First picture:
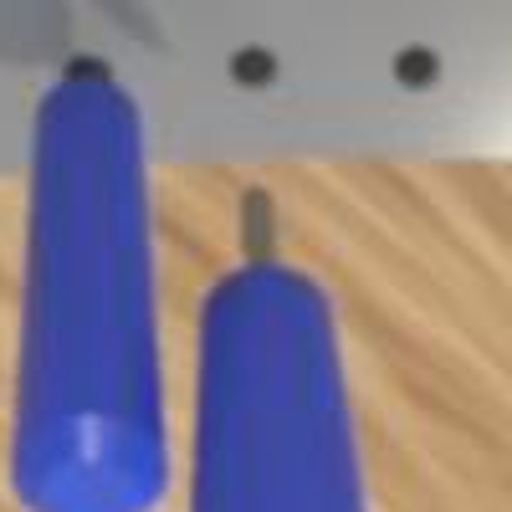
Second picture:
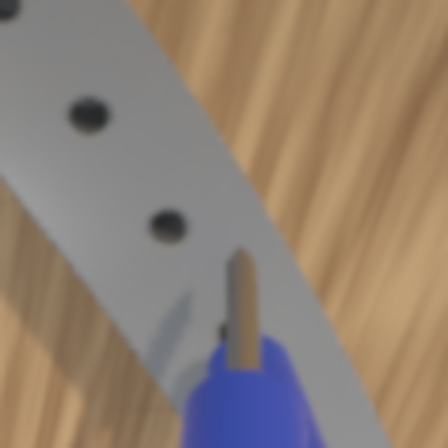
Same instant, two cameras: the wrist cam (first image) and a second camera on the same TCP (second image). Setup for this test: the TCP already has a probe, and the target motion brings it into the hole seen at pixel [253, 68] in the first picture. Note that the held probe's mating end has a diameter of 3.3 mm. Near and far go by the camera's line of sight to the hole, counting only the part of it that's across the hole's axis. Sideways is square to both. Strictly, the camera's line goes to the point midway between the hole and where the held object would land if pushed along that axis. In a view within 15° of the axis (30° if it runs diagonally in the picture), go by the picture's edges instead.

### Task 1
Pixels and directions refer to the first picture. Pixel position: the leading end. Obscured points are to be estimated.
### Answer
(255,185)
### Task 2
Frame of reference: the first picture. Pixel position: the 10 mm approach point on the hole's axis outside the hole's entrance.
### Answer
(265,107)
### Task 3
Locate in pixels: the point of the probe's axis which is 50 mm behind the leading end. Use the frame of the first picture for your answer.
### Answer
(273,437)
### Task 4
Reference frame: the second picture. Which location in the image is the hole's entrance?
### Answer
(168,229)
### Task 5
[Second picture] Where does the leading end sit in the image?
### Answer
(240,247)
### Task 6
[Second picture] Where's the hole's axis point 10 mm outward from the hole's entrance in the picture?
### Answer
(175,253)
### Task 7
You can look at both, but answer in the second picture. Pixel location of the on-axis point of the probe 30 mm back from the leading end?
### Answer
(244,396)
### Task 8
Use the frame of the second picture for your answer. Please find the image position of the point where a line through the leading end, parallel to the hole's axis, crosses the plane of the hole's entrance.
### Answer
(224,214)
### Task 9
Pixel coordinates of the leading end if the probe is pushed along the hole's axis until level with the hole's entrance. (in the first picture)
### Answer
(240,124)
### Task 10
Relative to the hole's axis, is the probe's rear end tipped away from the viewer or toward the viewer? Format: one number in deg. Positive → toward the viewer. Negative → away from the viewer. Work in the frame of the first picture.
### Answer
11.2
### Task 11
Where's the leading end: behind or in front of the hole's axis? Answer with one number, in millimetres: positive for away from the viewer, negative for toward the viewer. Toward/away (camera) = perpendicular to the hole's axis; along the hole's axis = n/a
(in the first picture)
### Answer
6.6
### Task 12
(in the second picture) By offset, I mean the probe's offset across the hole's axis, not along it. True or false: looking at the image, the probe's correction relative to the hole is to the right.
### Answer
False
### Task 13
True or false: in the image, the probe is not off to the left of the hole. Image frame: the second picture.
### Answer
True
